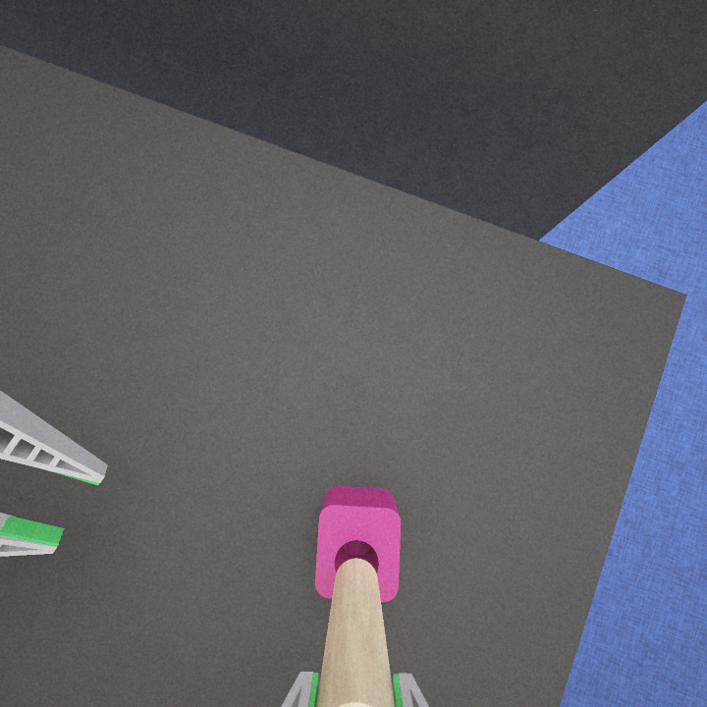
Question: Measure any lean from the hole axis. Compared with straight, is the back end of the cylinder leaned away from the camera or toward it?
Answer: Toward the camera
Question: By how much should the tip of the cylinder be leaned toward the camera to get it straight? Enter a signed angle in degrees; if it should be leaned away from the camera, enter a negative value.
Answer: 5°
